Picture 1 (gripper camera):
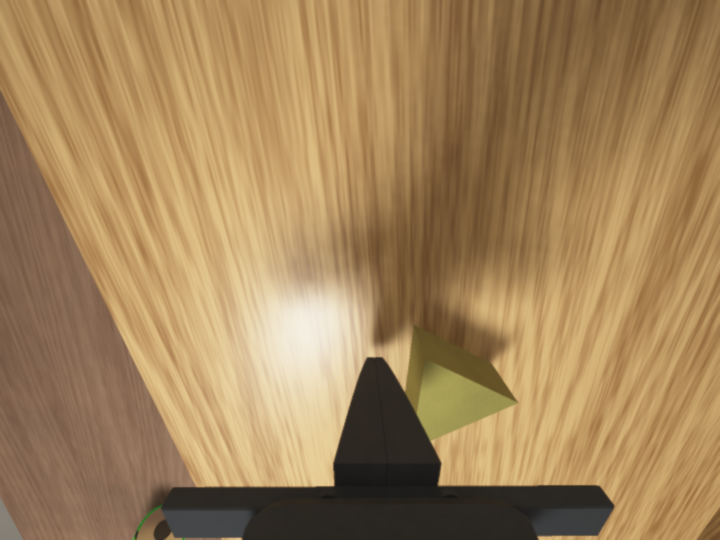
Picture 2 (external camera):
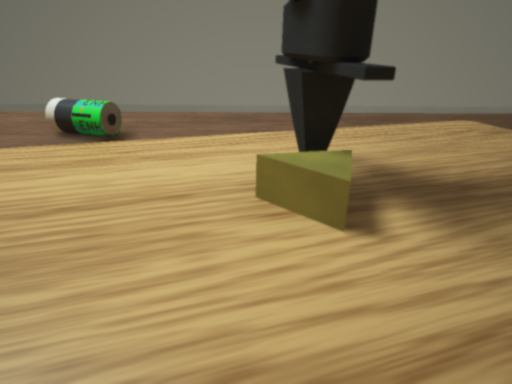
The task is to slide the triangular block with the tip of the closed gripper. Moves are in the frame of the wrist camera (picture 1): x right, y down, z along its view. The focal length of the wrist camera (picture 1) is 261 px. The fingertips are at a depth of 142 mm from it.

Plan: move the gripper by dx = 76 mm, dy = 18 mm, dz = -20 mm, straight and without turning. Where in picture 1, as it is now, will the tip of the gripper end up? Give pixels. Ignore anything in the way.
(540, 415)

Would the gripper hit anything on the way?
Yes.

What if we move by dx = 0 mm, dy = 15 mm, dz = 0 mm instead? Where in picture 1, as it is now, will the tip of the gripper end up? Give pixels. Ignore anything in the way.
(374, 389)
